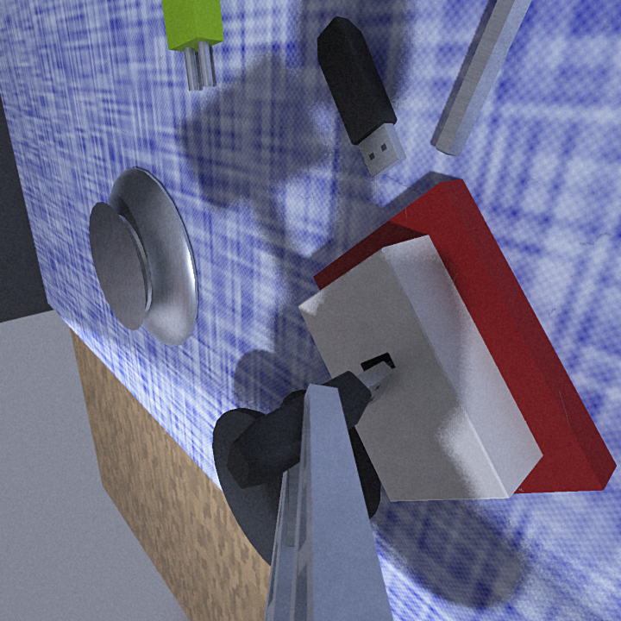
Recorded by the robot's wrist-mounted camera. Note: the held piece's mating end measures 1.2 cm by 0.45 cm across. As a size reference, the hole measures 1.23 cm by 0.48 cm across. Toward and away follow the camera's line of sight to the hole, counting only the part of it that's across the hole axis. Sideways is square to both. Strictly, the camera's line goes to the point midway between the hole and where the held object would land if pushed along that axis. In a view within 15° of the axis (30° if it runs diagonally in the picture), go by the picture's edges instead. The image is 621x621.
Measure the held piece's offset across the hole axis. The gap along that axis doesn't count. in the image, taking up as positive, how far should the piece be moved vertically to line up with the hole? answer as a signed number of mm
+4 mm

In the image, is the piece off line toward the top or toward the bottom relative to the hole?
Toward the bottom
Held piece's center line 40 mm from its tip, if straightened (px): [271, 446]
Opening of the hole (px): [377, 365]

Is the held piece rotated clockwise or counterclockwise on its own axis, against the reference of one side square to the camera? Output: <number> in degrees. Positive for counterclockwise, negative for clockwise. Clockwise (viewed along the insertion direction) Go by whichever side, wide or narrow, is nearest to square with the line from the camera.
+21.7

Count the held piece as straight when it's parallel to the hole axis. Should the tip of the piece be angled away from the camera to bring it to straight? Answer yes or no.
yes

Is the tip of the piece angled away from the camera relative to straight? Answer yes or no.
no

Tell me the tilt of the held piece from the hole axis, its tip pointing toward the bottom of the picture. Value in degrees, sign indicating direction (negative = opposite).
0.0

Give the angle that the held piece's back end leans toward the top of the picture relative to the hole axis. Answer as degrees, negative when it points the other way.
0.0
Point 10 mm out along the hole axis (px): [354, 378]
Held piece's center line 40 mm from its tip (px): [268, 447]
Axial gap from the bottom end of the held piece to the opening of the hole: 1 mm
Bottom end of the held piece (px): [382, 380]

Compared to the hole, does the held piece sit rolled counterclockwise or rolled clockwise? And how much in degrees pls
Counterclockwise, 29.9°

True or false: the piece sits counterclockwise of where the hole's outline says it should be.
True.
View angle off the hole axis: 45.1°
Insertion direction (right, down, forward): [0.72, -0.27, 0.64]
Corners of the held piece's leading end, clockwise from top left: [383, 360], [395, 371], [380, 398], [369, 388]
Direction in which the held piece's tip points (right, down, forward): [0.73, -0.28, 0.62]
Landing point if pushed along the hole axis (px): [385, 378]
